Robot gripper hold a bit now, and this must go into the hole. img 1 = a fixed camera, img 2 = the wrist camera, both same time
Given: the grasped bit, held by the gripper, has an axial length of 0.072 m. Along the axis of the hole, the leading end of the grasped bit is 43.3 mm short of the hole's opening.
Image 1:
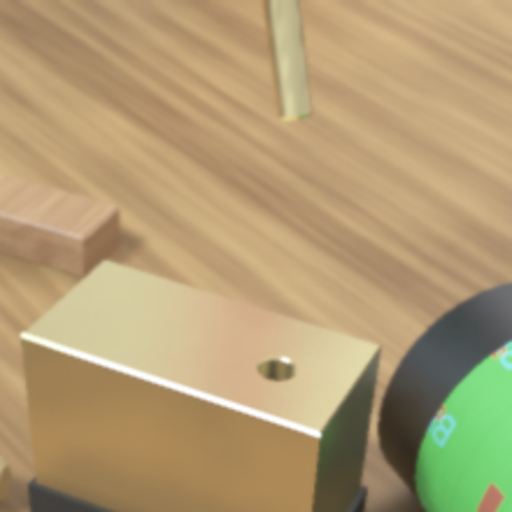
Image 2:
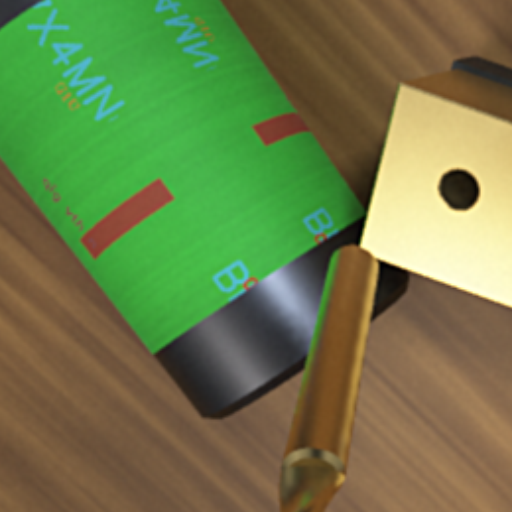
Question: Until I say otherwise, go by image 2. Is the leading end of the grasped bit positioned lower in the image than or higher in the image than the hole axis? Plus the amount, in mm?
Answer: 0.1 mm higher

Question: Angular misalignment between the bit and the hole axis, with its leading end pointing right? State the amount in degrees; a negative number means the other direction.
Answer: -13

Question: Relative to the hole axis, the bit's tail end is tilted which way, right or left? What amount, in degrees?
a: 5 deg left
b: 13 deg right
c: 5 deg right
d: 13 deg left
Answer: b

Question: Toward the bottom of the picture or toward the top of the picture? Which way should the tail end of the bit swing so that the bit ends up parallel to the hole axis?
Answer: Up

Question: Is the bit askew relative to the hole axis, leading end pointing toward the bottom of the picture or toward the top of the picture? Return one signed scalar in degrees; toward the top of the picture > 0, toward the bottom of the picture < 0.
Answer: 16
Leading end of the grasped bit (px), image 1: [295, 117]
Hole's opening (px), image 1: [276, 369]
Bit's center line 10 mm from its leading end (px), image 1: [286, 41]
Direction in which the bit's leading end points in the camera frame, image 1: [0.13, 0.88, 0.46]
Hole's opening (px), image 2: [458, 190]
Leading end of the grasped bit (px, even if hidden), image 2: [355, 263]
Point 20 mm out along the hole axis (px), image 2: [419, 218]
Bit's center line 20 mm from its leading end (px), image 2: [332, 378]
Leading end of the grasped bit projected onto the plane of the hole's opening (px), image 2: [459, 189]
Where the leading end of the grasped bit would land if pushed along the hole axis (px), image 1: [276, 369]
